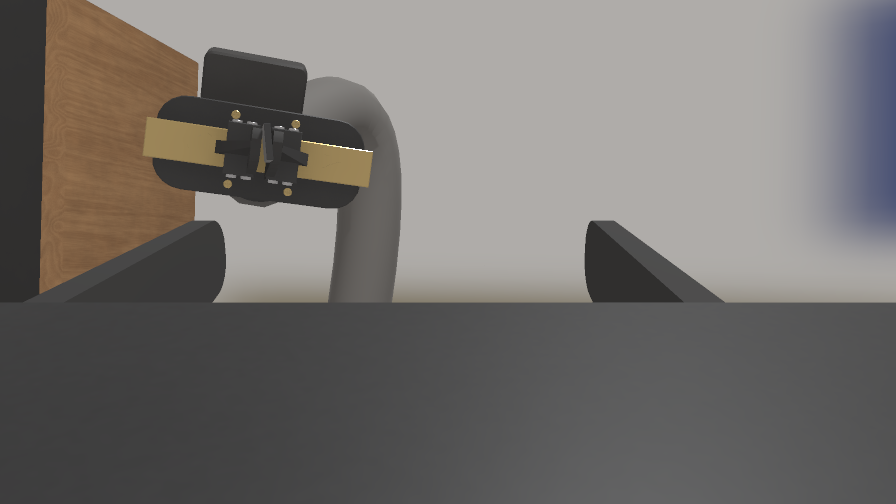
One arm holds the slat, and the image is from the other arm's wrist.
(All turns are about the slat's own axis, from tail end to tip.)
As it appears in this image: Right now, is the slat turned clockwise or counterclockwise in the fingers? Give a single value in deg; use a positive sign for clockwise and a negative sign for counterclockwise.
-12

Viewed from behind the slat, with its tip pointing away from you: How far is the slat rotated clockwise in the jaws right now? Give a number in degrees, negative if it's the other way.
12

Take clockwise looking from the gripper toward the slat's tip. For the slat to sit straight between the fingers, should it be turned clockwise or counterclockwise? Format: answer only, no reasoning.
Counterclockwise
